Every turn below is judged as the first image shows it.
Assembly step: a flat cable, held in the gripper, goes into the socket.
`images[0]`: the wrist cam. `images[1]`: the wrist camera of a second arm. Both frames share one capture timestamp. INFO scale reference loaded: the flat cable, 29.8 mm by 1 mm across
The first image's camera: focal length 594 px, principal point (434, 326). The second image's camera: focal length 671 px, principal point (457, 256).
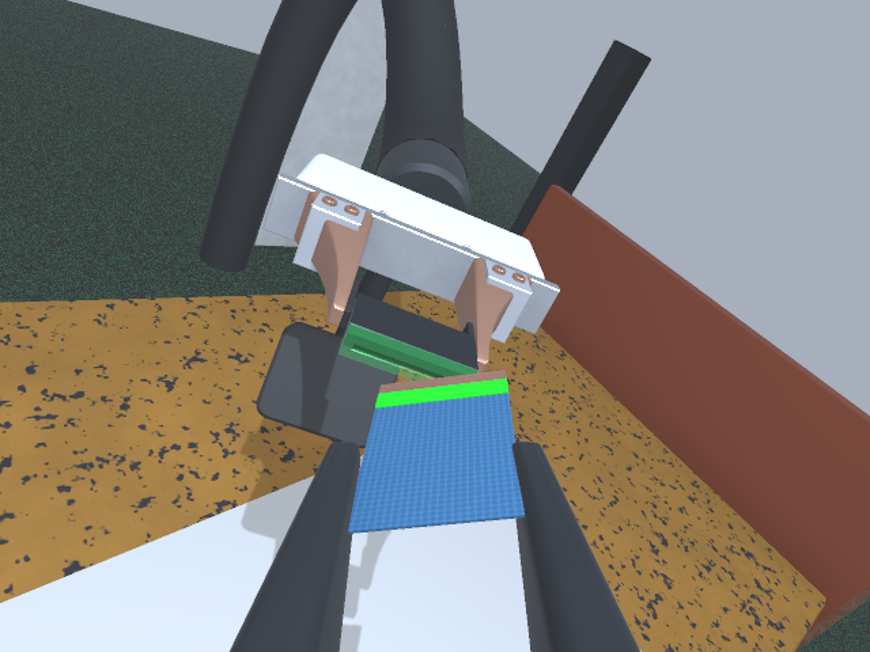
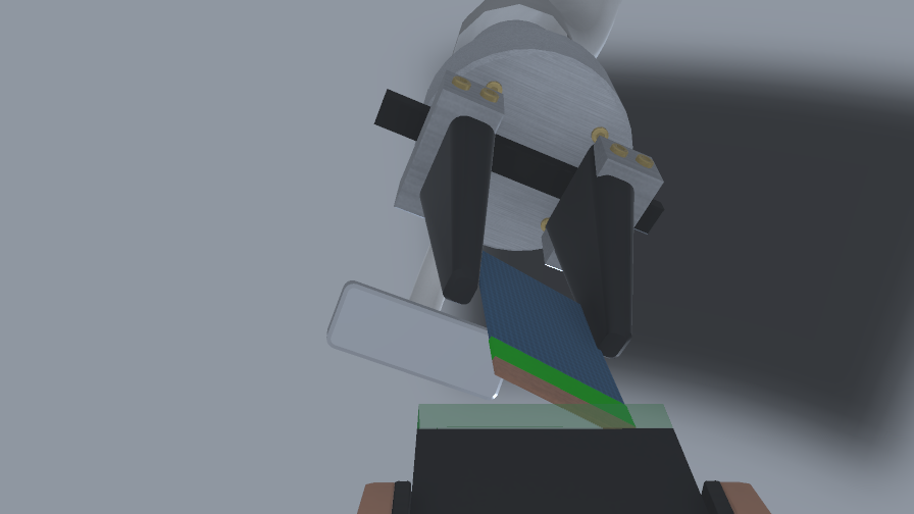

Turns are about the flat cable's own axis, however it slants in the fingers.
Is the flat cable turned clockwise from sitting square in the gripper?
No
